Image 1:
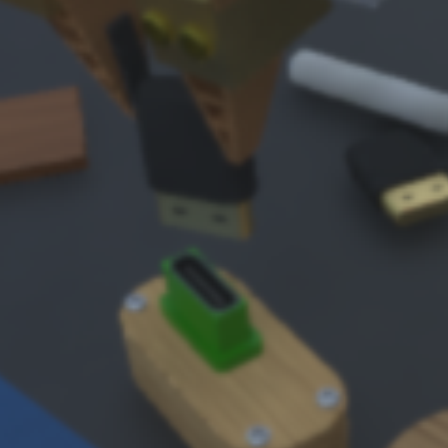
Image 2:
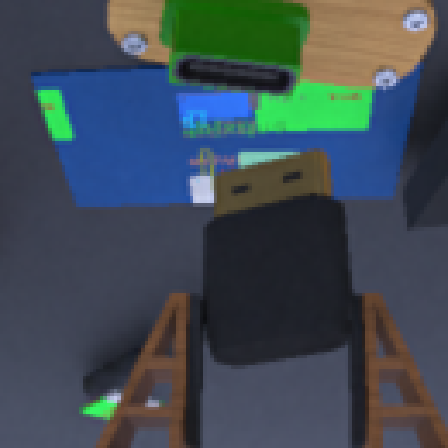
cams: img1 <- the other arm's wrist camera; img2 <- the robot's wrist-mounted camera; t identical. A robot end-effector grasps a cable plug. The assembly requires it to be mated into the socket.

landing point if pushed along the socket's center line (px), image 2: (267, 80)
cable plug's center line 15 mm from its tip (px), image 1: (198, 159)
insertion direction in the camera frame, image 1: [0.07, 0.79, 0.61]
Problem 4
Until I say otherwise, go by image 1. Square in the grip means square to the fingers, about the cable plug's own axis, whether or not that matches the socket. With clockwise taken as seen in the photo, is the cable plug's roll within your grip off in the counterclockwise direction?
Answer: Yes
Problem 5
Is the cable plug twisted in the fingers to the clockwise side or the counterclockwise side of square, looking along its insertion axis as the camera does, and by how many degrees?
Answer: the counterclockwise side, 21 degrees
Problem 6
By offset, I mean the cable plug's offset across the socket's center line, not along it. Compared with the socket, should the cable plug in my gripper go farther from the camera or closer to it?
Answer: It should go farther from the camera.
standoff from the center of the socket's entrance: 18.1 mm
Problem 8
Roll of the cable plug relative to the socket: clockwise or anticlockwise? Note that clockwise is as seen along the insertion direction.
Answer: anticlockwise
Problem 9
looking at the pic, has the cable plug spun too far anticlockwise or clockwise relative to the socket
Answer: anticlockwise
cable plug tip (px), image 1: (207, 224)
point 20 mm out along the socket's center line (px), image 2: (236, 174)
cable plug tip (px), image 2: (270, 168)
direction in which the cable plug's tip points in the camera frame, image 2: [-0.04, -0.86, 0.50]
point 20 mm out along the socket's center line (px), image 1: (192, 202)
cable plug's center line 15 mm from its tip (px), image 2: (274, 254)
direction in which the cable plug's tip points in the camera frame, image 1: [0.07, 0.79, 0.61]
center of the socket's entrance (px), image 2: (234, 75)
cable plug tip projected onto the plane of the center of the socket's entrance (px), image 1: (217, 296)
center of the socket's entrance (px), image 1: (203, 282)
